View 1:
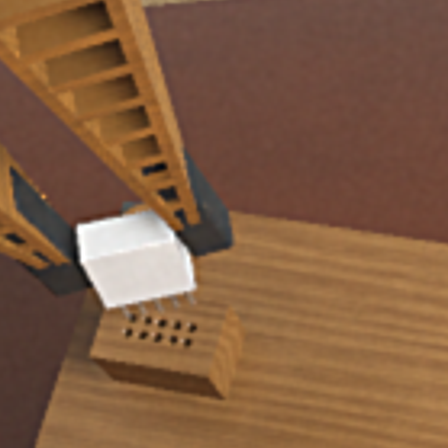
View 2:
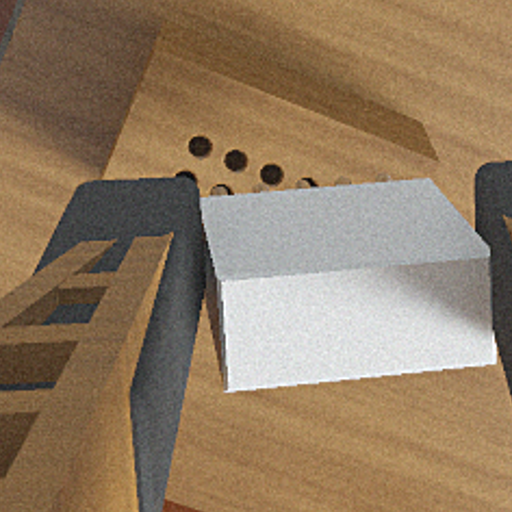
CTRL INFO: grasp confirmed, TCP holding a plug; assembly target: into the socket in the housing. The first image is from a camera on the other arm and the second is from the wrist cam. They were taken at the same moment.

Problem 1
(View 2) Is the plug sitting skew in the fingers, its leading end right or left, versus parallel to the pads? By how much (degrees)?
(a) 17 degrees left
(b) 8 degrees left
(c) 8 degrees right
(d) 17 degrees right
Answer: b
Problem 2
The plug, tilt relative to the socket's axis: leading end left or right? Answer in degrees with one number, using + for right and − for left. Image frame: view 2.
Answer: -5
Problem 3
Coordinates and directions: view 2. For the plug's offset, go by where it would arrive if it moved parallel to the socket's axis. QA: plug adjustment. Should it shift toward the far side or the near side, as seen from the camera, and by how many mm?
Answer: Far side, 1 mm
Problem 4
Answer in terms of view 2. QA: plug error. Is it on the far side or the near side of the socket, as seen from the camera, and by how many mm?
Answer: Near side, 1 mm
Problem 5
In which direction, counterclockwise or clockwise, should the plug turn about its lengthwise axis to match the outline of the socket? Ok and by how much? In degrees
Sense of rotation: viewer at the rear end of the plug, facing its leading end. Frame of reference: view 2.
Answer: Clockwise, 26 degrees
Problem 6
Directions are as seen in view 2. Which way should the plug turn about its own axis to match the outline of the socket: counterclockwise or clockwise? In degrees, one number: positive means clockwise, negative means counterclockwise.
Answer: 26
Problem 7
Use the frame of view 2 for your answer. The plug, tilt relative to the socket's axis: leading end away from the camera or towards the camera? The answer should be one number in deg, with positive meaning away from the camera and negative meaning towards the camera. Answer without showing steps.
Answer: 2
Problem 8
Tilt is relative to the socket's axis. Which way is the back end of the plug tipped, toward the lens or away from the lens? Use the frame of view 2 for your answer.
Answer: Toward the lens
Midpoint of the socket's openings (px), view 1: (159, 330)
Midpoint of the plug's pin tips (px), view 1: (158, 302)
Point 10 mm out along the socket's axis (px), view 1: (145, 312)
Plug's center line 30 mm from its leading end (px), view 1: (125, 234)
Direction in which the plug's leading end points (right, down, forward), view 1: [0.06, 0.43, 0.90]
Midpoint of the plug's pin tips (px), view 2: (302, 207)
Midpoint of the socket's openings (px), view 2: (263, 192)
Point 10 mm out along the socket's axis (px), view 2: (264, 224)
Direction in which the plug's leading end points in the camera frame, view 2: [-0.17, -0.19, 0.97]
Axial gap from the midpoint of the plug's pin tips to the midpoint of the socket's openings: 10 mm
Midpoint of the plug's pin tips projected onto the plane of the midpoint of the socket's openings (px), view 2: (298, 174)
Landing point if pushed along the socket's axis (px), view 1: (172, 320)
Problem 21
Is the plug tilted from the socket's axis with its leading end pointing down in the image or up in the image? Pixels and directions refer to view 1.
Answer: Down
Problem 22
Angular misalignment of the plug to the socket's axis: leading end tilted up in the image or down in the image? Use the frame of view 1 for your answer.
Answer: Down
